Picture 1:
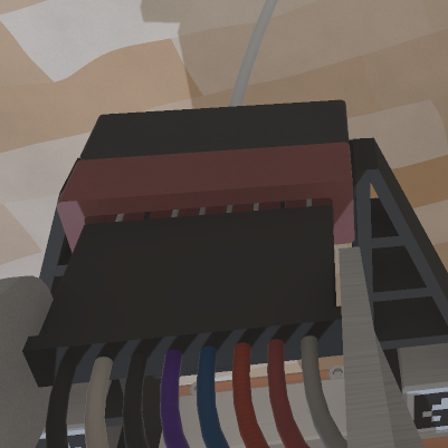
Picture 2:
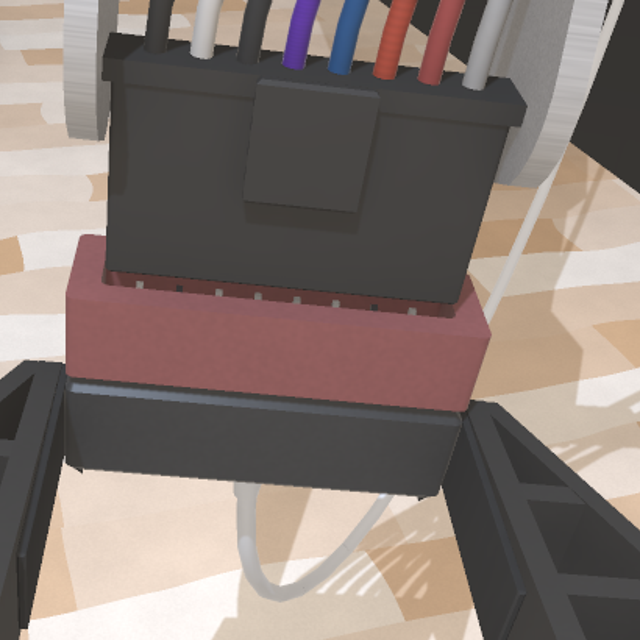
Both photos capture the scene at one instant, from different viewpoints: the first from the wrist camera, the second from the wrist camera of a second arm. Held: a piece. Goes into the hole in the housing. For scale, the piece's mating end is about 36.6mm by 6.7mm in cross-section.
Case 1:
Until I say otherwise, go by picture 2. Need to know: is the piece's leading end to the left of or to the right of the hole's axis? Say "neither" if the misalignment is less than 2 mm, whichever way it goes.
neither
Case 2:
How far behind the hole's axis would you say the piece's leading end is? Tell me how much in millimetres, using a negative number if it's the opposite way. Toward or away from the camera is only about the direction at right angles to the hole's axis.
+0.2
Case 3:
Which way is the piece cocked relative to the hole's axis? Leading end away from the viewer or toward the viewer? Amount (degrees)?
0°
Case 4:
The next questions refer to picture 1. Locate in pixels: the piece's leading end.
(213, 228)
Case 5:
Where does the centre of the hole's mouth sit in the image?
(213, 223)
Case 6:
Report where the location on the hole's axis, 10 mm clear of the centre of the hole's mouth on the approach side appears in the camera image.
(204, 275)
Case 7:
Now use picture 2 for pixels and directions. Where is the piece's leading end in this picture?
(282, 273)
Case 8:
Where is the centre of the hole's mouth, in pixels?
(279, 284)
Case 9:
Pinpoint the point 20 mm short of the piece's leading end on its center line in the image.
(313, 82)
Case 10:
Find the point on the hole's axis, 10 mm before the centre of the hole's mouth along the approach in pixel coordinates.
(294, 196)
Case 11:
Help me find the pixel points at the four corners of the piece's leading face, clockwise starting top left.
(110, 240), (447, 274), (458, 306), (104, 272)
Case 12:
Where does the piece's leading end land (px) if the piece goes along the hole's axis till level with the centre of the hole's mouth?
(280, 283)
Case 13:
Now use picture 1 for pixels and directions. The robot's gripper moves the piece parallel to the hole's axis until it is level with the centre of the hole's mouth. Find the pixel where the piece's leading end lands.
(214, 223)
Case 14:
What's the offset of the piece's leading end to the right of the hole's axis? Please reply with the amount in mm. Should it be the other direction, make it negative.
+0.1
